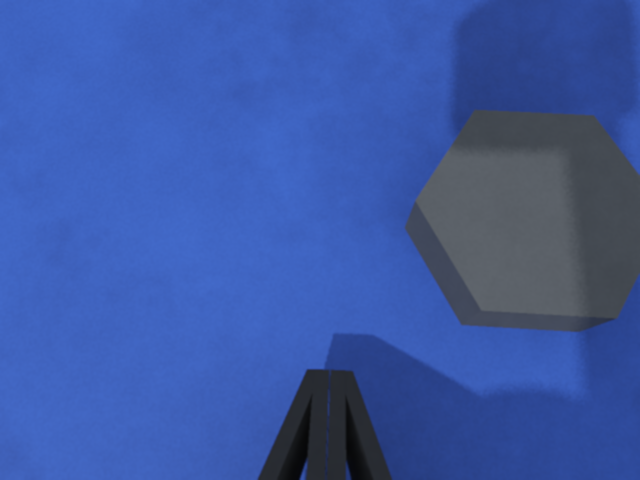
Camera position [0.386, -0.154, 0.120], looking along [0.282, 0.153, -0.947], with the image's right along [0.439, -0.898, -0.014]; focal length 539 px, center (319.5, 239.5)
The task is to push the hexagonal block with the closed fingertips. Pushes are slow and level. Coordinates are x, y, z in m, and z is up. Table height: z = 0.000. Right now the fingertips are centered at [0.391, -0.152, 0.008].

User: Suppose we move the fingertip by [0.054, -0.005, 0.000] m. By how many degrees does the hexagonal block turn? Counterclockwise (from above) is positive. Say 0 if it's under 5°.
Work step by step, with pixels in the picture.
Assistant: The push goes from [329, 394] to [451, 183].
In the picture, it goes mostly up.
The center of mass is at [526, 221].
The push's line passes left of the center of mass.
Pushing up, left of the center of mass, turns it clockwise.
Answer: -22
